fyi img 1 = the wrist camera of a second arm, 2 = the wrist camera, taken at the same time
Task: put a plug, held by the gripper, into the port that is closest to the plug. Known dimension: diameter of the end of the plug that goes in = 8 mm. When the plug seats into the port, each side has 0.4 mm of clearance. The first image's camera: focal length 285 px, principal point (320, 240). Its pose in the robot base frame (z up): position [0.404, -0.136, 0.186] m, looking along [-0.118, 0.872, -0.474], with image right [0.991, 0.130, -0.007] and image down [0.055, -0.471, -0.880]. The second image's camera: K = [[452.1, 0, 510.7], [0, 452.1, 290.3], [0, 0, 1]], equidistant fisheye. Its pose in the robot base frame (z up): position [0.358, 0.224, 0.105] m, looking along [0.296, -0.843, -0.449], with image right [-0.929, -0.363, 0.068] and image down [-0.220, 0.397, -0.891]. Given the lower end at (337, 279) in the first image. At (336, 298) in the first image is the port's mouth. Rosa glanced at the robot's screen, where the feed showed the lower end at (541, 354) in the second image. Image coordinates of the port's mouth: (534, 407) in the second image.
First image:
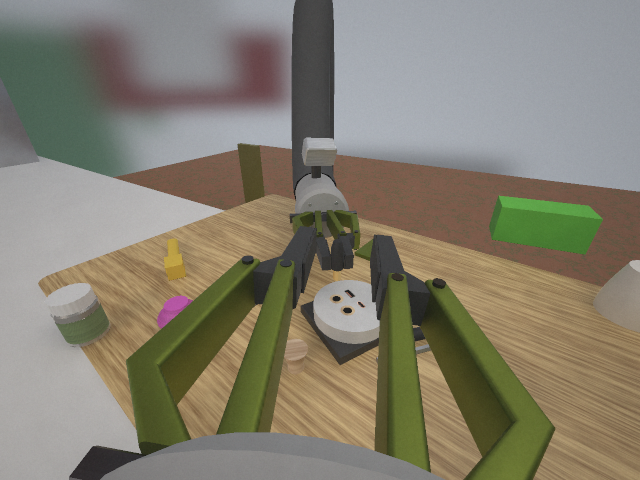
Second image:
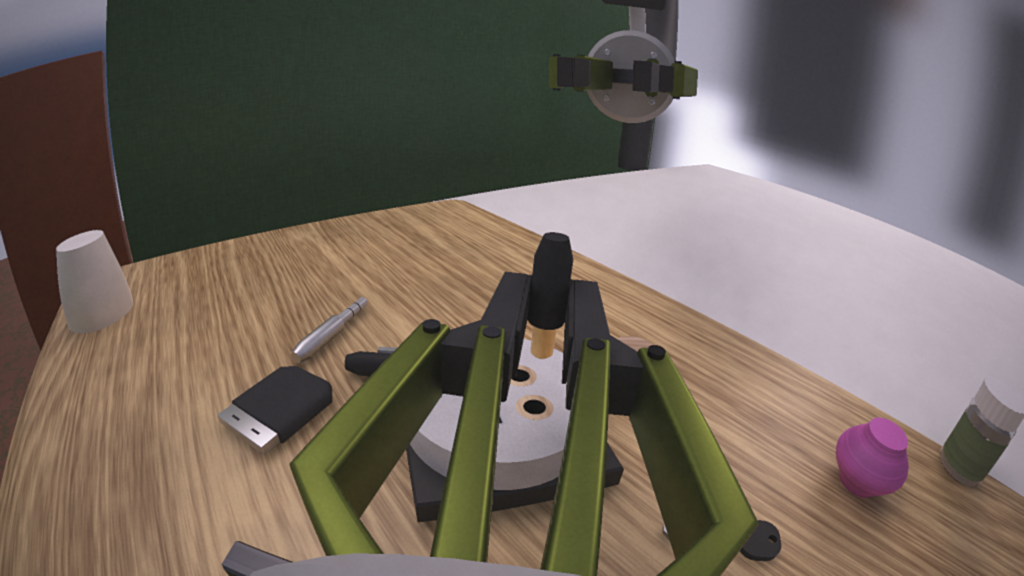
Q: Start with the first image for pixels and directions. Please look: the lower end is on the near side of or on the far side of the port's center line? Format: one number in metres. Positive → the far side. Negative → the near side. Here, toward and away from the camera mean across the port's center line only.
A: 0.0002

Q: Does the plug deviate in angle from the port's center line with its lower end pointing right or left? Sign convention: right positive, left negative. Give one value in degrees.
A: 0

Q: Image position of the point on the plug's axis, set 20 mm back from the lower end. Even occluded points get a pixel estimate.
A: (337, 262)

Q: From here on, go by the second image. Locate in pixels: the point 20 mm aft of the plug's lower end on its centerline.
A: (547, 304)

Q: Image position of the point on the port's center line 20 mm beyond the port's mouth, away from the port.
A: (540, 365)

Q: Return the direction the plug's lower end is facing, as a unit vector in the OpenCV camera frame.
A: [-0.08, 0.89, 0.45]

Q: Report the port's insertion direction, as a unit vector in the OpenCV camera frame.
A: [-0.07, 0.89, 0.45]

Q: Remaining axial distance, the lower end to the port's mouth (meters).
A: 0.0247 m

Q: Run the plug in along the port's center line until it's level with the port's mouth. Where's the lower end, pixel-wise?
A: (534, 407)

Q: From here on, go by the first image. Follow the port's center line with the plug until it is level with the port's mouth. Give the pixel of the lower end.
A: (336, 298)
